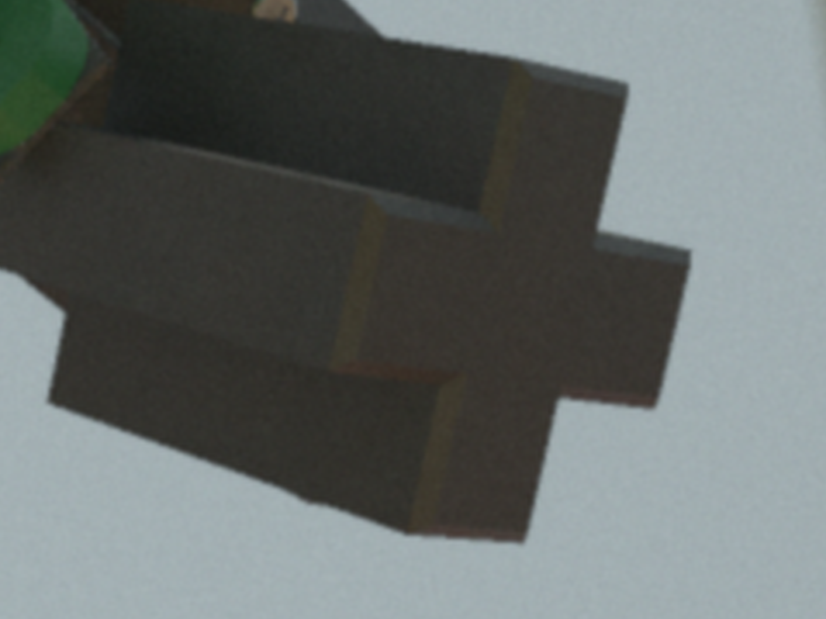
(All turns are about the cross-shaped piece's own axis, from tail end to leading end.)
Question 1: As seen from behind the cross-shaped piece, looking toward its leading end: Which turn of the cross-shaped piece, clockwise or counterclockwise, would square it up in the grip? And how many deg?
Counterclockwise, 27.1°

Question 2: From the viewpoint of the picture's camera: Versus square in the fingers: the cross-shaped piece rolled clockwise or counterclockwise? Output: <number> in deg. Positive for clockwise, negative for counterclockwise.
-27.1

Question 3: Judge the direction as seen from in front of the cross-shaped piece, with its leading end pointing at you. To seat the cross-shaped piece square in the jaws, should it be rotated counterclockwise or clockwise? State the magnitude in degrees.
Clockwise, 27.1°
